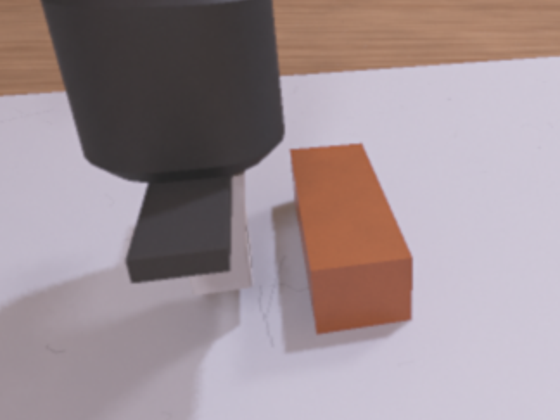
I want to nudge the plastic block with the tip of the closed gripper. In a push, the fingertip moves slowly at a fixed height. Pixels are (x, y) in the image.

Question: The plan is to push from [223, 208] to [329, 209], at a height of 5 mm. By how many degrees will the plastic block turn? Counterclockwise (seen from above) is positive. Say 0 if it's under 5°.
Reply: -22

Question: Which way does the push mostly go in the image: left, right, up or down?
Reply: right
